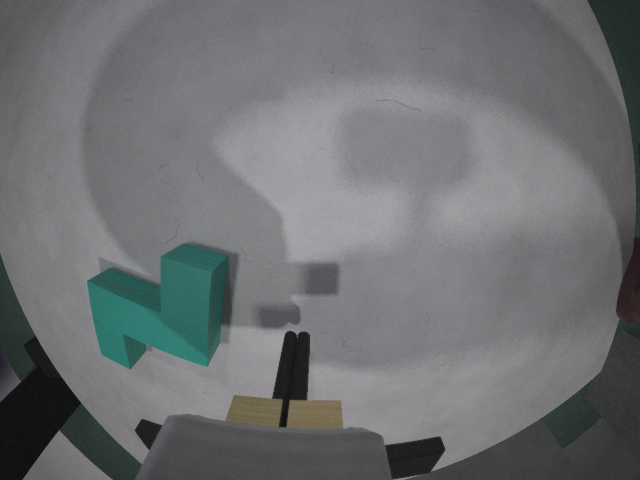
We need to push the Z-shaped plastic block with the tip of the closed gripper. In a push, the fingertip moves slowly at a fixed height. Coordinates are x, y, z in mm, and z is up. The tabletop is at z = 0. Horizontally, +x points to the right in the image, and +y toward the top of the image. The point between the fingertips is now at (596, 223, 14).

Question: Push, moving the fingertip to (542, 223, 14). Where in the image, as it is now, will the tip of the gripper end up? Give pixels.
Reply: (193, 331)

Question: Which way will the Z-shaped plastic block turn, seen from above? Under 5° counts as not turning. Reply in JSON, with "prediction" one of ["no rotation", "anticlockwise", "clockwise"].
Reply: {"prediction": "no rotation"}

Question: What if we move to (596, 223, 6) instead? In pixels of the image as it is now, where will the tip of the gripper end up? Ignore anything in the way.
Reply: (299, 329)

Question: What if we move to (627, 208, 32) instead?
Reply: (365, 387)

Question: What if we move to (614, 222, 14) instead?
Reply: (336, 341)

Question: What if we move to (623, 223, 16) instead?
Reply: (356, 341)

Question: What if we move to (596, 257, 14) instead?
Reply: (294, 272)
